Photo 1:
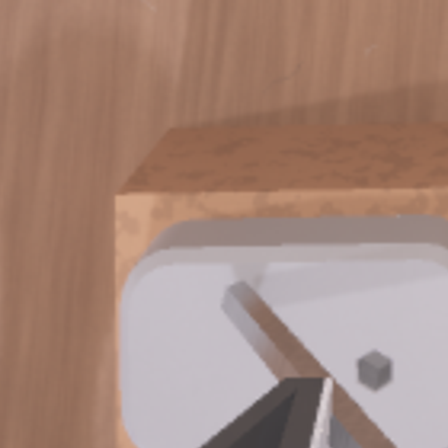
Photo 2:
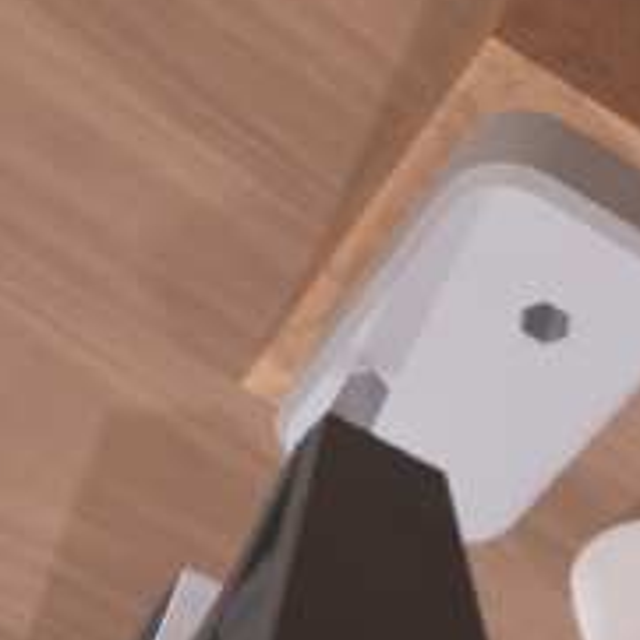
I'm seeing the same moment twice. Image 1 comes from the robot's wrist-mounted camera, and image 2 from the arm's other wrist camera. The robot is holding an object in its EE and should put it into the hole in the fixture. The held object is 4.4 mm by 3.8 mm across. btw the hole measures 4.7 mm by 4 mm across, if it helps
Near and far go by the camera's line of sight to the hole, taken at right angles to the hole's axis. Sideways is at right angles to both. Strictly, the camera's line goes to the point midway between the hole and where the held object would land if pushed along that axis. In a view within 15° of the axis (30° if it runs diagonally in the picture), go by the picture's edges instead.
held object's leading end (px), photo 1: [238, 299]
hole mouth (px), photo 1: [374, 371]
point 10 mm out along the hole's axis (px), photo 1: [365, 417]
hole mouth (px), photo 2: [544, 323]
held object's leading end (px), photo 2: [365, 392]
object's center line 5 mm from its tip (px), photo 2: [356, 409]
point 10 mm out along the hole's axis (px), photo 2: [522, 402]
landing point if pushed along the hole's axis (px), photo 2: [368, 384]
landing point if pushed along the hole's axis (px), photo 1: [240, 295]
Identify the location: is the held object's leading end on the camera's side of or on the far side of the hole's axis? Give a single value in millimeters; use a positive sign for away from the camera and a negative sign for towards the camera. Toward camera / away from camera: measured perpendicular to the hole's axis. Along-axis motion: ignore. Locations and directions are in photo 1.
-3
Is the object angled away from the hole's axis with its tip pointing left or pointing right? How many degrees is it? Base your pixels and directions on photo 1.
21° left
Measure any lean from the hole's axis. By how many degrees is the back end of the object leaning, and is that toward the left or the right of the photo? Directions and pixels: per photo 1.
21°, toward the right.
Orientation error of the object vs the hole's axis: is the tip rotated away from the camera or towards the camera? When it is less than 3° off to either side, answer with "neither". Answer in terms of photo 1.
away
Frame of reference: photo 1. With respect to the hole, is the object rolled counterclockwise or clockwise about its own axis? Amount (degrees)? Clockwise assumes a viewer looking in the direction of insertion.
18° clockwise
